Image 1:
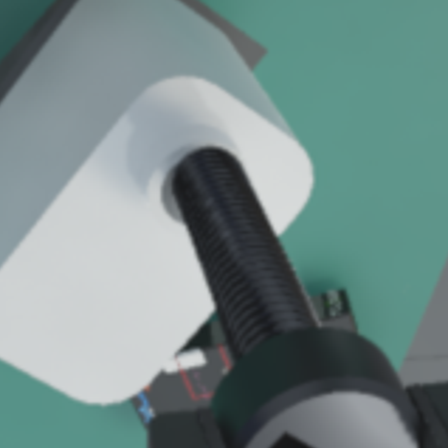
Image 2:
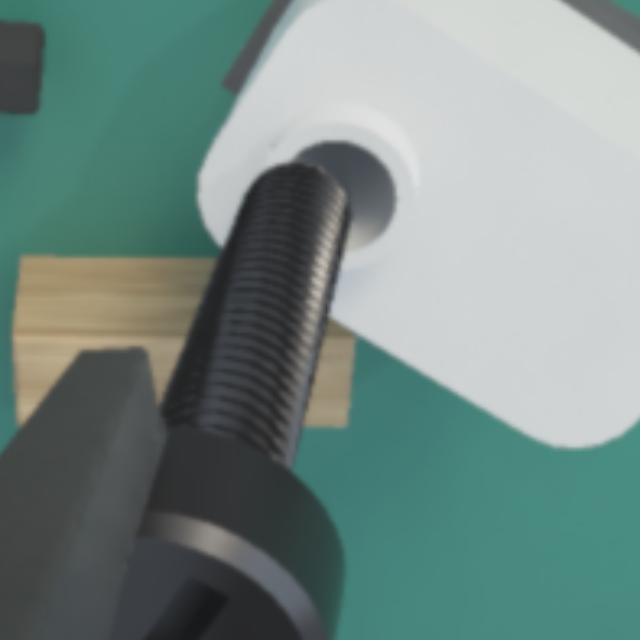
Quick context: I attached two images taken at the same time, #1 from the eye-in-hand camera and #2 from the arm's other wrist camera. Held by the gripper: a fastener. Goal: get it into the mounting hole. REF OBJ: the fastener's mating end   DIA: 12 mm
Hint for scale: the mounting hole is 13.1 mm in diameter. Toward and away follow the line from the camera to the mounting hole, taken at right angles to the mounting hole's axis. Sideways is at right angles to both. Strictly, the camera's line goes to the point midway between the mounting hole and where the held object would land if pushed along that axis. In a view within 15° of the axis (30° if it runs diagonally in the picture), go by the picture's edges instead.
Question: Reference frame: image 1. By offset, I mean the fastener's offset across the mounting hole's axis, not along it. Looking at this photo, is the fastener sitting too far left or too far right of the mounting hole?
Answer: It's sitting too far right.

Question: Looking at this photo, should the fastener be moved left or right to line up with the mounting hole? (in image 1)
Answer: It should be moved left.

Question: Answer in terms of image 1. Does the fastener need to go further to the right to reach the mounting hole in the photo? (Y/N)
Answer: N

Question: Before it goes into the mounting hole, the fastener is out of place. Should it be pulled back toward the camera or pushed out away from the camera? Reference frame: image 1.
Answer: Pushed out

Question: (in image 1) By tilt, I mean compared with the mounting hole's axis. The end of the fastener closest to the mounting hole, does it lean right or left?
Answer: It leans right.

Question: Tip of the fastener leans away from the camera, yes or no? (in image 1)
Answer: Yes

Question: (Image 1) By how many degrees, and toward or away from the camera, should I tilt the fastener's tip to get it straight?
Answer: 2 degrees, toward the camera.

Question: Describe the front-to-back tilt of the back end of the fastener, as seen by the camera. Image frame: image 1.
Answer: Leaning toward the camera
